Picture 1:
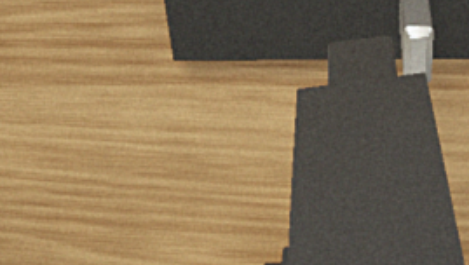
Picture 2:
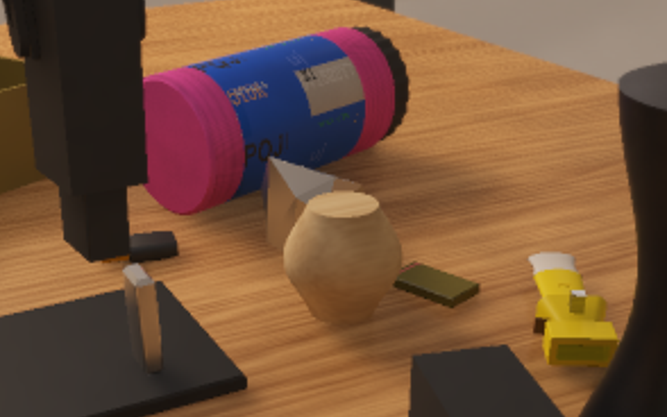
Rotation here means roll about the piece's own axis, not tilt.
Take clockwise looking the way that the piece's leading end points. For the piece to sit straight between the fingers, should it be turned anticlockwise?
No
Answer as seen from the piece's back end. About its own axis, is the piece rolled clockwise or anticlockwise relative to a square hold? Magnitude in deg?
6.4° anticlockwise
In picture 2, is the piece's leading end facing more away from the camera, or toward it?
Away
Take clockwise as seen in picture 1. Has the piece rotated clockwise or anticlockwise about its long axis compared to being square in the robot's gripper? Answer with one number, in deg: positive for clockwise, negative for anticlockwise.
-6.4
